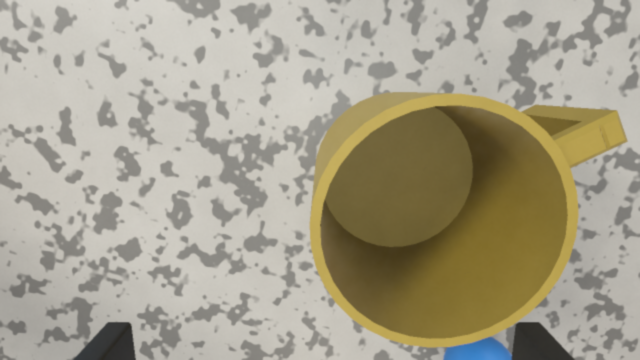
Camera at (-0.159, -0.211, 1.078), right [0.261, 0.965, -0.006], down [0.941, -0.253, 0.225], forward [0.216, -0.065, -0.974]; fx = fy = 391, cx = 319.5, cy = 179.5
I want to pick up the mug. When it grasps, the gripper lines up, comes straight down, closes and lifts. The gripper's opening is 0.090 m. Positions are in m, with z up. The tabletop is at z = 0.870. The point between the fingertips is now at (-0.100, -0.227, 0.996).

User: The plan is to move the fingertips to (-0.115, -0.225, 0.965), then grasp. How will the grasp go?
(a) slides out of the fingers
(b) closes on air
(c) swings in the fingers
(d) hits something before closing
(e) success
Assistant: b

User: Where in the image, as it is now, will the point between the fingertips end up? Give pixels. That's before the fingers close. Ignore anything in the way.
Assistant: (317, 242)

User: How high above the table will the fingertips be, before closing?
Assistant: 0.095 m

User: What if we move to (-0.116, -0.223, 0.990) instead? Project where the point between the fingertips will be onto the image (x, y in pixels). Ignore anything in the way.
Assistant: (320, 276)

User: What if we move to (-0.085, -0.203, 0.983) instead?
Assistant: (421, 346)

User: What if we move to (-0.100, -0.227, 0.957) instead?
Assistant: (321, 275)
